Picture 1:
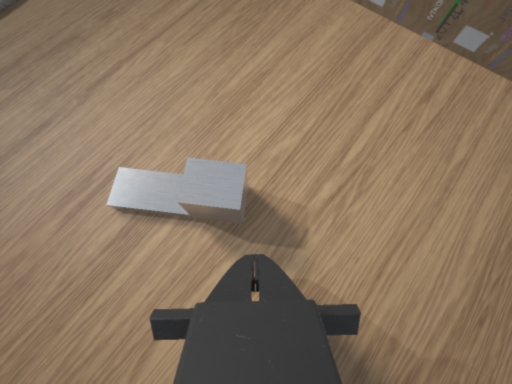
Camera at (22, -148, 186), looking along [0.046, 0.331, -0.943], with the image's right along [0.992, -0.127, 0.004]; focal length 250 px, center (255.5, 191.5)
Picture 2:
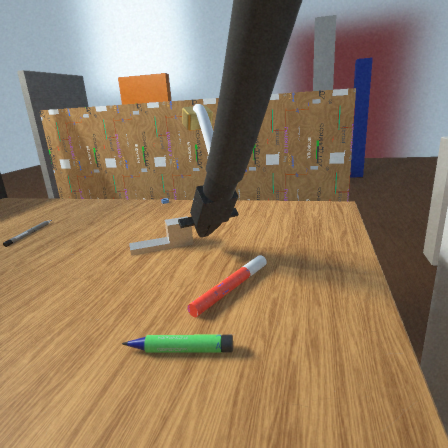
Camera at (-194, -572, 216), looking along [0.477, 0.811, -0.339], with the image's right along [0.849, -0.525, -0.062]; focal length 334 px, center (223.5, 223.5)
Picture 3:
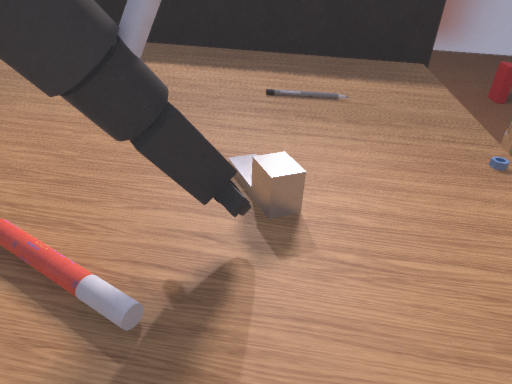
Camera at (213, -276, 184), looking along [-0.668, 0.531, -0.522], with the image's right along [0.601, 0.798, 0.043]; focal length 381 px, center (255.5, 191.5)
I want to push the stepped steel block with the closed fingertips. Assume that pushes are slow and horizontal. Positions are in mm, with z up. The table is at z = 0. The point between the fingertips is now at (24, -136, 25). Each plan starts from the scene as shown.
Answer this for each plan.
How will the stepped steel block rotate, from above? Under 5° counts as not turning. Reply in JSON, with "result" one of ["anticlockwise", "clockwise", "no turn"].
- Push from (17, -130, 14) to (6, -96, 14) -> {"result": "anticlockwise"}
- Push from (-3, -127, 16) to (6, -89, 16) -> {"result": "anticlockwise"}
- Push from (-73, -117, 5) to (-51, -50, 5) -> {"result": "clockwise"}
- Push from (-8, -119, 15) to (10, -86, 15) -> {"result": "anticlockwise"}
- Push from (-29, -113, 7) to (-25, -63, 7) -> {"result": "clockwise"}
